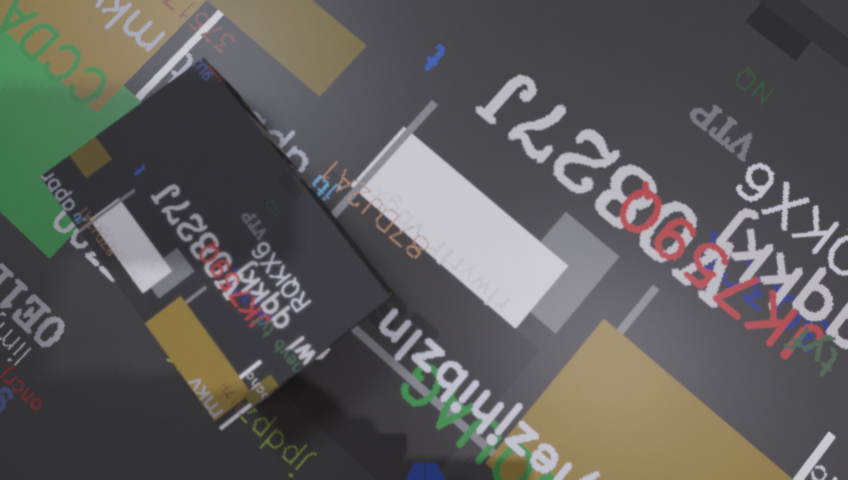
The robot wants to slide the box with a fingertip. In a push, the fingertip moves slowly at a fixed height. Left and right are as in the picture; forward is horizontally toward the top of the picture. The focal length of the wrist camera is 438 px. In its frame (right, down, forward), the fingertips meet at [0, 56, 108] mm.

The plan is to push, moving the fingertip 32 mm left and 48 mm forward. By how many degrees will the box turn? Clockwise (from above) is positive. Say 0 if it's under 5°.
-7

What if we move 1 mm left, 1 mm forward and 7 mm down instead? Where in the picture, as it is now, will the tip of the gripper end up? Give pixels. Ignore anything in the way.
[419, 454]

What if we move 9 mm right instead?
[460, 469]
